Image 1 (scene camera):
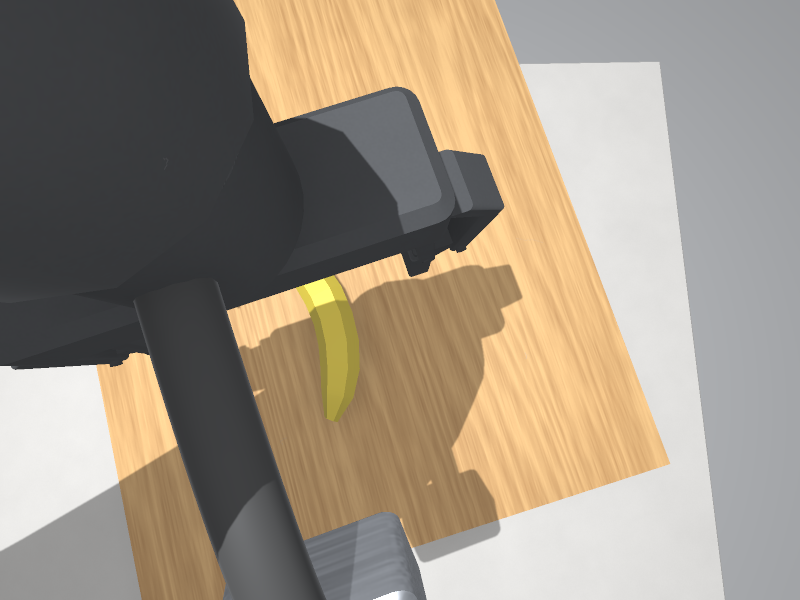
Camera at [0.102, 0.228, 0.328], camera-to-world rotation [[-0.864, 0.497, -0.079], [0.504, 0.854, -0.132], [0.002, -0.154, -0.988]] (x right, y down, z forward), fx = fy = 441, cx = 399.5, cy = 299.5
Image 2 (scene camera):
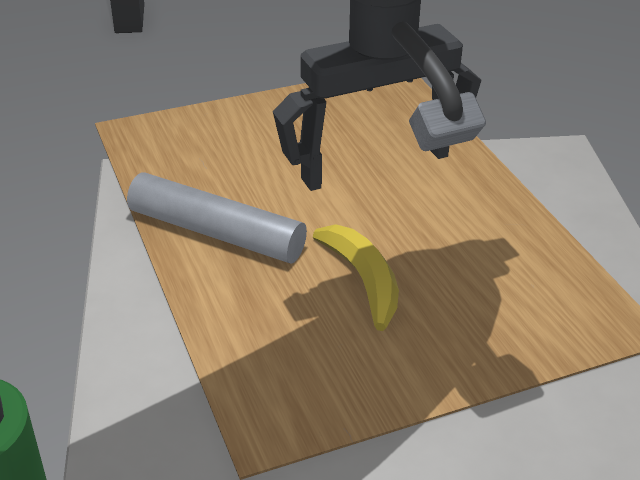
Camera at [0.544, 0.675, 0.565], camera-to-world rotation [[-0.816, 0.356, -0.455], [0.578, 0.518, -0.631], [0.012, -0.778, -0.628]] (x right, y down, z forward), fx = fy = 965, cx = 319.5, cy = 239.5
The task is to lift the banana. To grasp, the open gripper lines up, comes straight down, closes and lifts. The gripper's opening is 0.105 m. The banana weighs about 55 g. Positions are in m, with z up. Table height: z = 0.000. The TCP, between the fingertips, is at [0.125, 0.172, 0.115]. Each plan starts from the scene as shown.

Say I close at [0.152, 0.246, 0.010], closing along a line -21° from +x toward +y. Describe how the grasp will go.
It slips out as the fingers close.

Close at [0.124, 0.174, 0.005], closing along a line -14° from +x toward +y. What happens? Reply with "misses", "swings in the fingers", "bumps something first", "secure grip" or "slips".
secure grip

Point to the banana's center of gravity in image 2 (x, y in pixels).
[365, 266]

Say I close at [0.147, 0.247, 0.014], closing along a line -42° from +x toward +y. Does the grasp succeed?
No.

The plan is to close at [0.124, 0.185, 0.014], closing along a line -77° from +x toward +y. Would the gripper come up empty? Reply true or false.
true

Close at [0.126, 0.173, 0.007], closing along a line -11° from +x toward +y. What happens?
It's held firmly, and lifts cleanly.
